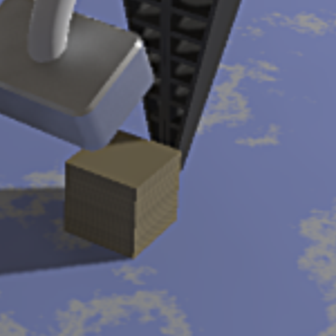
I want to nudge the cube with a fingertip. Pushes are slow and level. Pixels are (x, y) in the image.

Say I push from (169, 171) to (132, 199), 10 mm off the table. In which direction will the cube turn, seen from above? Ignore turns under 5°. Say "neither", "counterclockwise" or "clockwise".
neither
